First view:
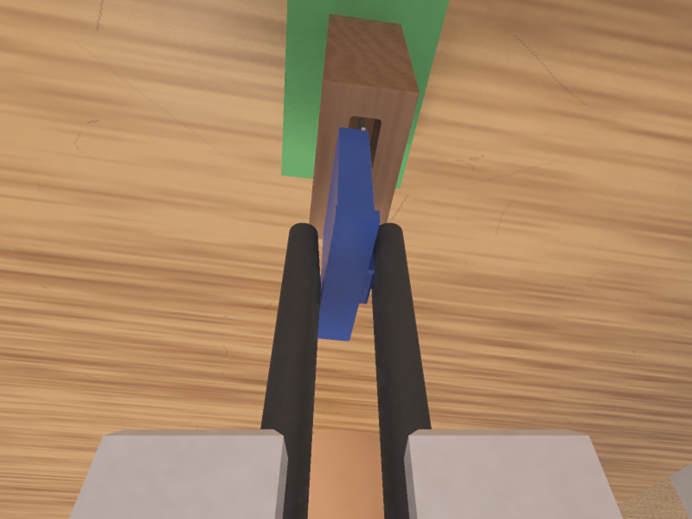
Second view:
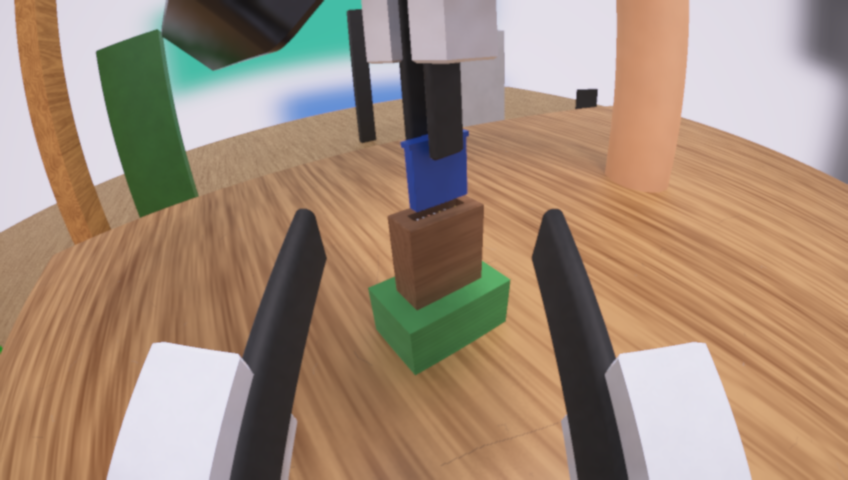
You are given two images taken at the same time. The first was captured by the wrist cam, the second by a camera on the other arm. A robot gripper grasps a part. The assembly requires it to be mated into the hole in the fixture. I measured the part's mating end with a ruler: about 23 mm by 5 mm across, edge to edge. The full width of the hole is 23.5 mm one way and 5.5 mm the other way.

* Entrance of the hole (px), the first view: [356, 176]
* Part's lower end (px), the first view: [344, 187]
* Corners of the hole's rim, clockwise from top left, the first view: [350, 115], [382, 119], [361, 225], [334, 222]
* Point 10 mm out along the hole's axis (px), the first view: [356, 208]
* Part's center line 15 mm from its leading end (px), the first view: [343, 241]
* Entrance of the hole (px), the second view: [436, 209]
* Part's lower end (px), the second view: [439, 201]
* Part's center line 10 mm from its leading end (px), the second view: [438, 175]
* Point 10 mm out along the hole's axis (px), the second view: [435, 184]
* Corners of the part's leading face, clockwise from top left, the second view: [409, 208], [459, 190], [468, 194], [416, 213]
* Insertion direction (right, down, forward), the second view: [0.05, 0.86, 0.52]
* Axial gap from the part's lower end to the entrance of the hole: 4.3 mm
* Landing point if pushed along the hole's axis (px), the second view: [439, 211]
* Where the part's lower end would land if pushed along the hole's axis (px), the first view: [344, 173]
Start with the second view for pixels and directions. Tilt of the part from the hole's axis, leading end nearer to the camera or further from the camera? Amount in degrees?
0 degrees
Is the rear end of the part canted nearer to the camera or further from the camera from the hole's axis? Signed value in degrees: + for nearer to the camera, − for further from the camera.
0
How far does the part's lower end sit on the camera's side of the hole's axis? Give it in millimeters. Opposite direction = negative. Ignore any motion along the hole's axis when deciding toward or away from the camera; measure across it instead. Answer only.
2.0
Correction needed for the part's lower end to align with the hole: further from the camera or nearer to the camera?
Further
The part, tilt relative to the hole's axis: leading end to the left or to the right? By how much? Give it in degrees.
1 degree right
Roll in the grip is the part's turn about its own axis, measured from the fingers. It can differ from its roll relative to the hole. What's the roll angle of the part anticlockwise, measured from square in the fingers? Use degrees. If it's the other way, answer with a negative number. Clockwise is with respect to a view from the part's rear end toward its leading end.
-8
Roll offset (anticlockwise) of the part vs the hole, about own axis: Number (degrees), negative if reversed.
-1
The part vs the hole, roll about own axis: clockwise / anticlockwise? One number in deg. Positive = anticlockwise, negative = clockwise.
-1
